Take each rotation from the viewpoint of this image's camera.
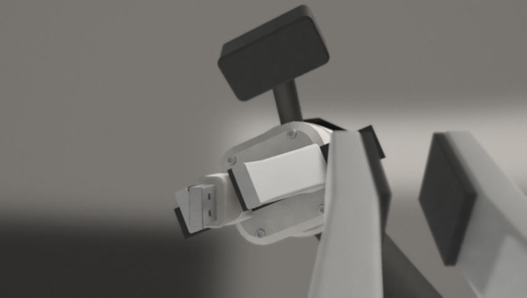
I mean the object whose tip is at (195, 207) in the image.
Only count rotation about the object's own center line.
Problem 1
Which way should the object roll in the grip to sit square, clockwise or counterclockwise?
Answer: counterclockwise
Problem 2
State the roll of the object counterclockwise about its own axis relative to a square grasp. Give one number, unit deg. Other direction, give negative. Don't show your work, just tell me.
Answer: -22.2
